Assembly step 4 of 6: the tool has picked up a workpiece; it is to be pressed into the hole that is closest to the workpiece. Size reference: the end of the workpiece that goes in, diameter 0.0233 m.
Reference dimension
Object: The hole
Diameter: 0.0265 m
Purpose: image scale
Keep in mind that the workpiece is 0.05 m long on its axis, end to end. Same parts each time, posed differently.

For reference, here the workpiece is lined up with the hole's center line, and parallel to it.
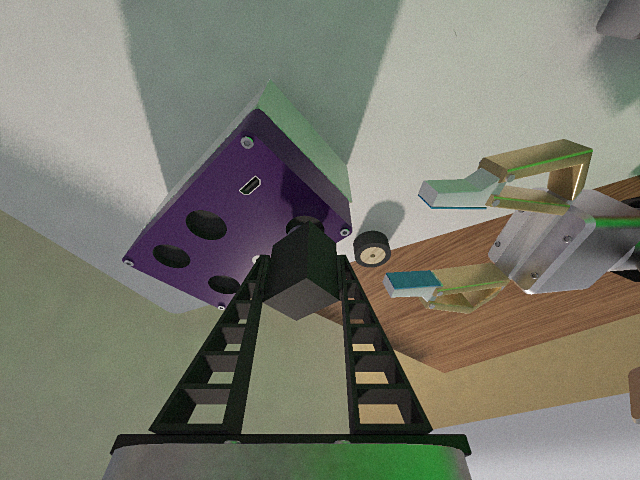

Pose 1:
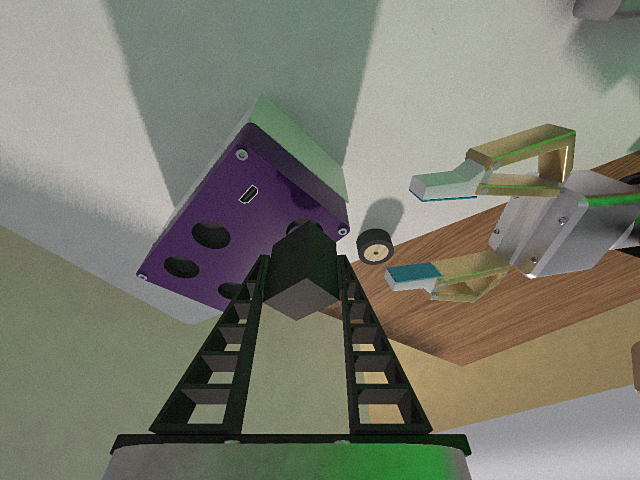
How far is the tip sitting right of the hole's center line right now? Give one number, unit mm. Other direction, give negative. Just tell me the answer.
0

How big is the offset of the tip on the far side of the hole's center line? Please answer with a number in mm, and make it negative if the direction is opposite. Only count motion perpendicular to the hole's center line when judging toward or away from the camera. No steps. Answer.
-6
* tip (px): (304, 237)
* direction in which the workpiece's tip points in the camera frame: [0.00, -0.69, 0.72]

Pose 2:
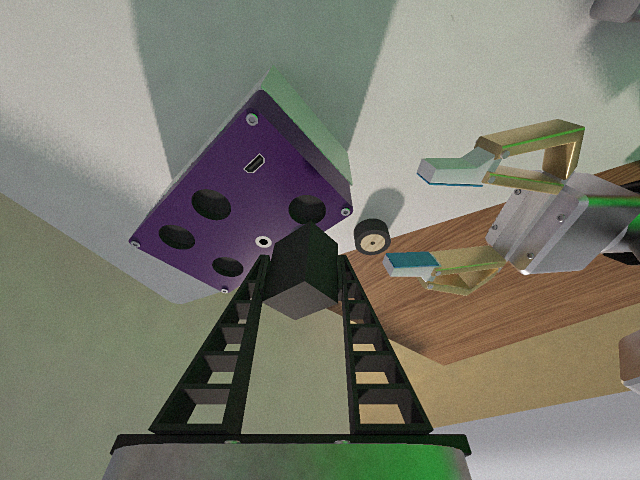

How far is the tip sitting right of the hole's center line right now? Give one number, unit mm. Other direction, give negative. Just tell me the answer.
1

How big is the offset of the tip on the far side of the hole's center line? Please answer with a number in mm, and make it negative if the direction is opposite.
6
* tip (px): (306, 236)
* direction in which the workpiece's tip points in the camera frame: [0.05, -0.72, 0.69]

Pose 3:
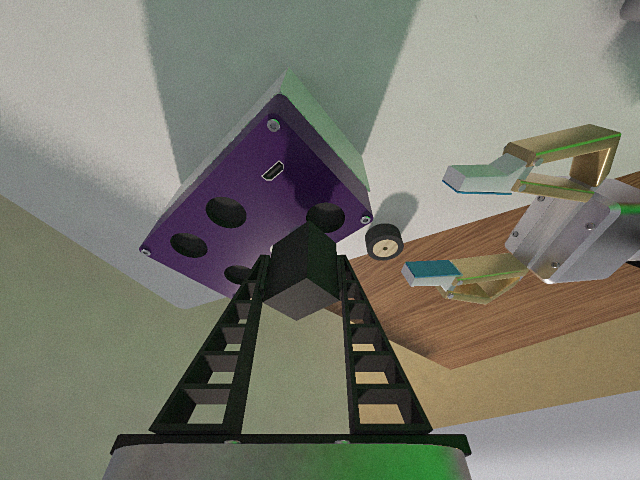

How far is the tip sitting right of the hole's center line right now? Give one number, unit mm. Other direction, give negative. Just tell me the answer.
-14

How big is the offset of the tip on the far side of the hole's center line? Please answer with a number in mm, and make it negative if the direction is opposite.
7
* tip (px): (304, 237)
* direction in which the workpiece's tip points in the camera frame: [0.00, -0.69, 0.72]

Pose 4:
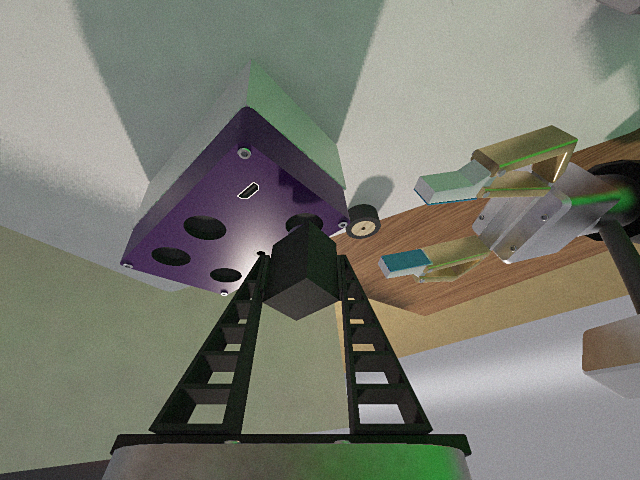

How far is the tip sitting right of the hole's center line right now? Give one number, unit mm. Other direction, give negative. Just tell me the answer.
0

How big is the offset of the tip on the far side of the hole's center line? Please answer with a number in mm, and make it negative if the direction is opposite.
-2
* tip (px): (304, 237)
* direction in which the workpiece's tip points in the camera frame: [0.00, -0.69, 0.72]

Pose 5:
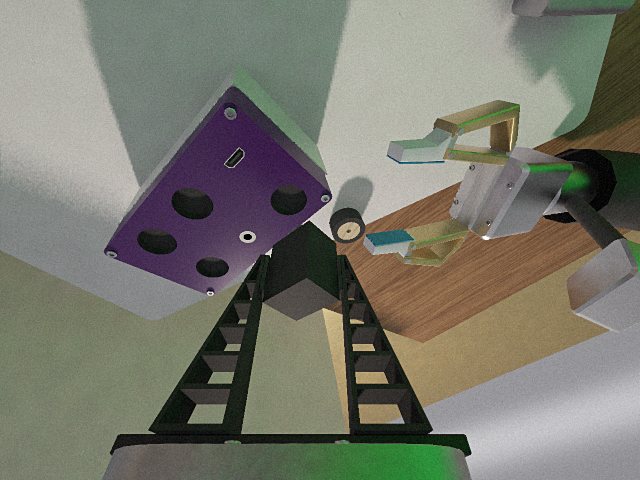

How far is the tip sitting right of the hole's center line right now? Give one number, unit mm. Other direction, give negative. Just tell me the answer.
7

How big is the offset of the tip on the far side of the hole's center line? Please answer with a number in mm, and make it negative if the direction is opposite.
8
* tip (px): (304, 237)
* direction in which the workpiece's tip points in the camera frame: [0.00, -0.69, 0.72]

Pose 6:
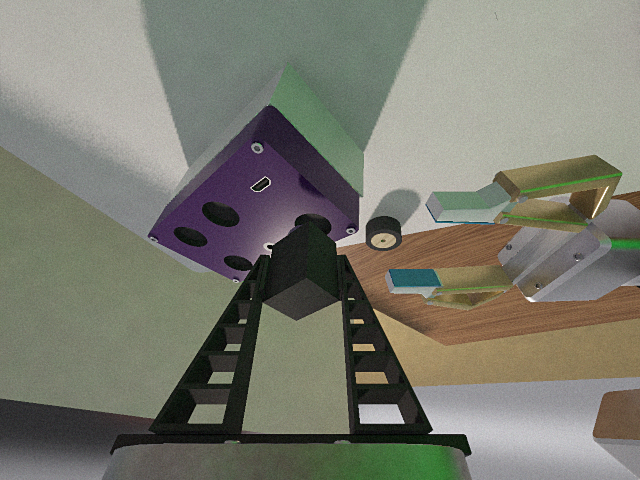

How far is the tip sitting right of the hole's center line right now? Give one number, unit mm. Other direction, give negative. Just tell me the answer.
-4

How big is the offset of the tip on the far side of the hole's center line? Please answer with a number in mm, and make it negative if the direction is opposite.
-4
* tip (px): (304, 237)
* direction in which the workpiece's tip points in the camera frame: [0.00, -0.69, 0.72]
